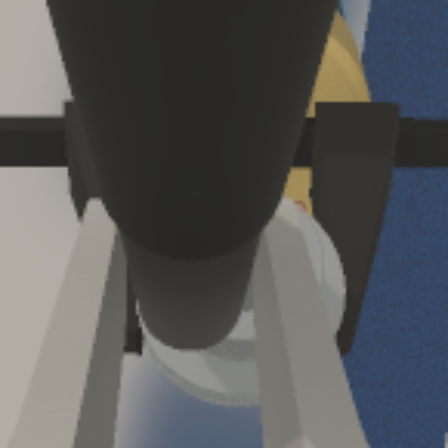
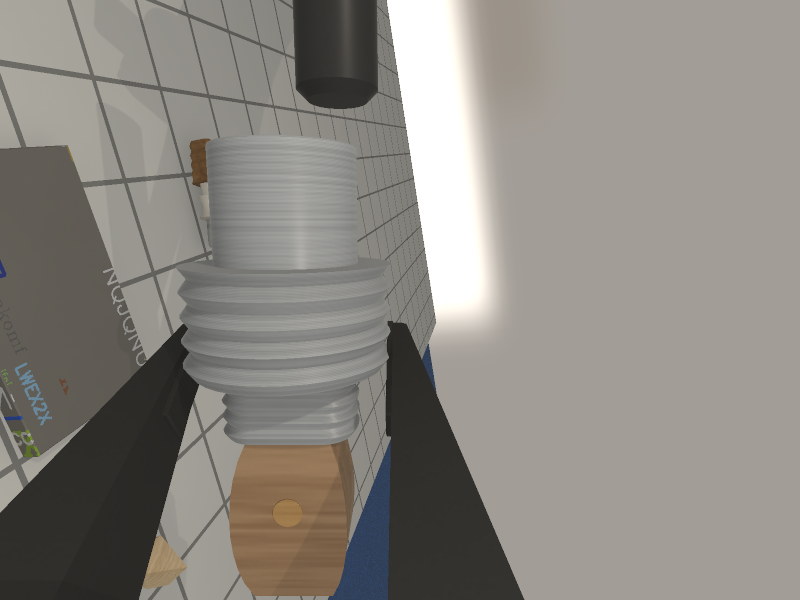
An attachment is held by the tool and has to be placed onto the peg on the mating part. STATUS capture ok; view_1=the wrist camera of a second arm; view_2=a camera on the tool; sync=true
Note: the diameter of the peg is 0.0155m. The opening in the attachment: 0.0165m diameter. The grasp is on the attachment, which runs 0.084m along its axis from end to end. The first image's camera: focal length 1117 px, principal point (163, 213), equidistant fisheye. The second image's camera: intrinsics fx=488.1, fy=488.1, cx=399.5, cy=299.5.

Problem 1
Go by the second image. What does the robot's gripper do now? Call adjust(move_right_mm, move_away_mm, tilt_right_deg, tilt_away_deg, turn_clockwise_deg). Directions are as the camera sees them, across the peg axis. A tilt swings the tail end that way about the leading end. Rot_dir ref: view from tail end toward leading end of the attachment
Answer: adjust(10.0, 6.9, 0, -2, 0)
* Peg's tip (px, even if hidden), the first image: (190, 301)
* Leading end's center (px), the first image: (245, 260)
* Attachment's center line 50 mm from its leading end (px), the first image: (235, 322)
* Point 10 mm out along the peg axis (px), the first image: (190, 313)
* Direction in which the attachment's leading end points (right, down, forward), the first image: [-0.03, -0.29, -0.96]
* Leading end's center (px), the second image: (283, 147)
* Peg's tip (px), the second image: (337, 101)
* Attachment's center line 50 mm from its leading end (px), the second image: (293, 417)
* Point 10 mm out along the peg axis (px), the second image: (339, 155)
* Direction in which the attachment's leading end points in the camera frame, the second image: [0.00, -0.99, -0.16]
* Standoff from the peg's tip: 9.9 mm
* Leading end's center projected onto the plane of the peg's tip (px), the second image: (281, 88)
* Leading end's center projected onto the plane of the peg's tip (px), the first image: (248, 246)
